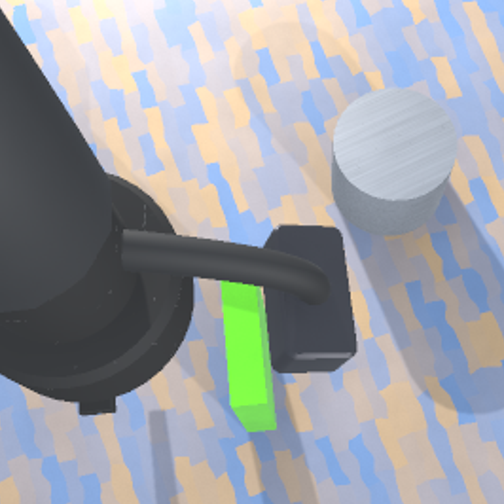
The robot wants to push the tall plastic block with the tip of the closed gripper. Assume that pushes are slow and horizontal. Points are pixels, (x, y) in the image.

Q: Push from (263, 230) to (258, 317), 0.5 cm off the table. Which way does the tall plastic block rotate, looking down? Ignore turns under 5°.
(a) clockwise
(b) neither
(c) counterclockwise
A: b
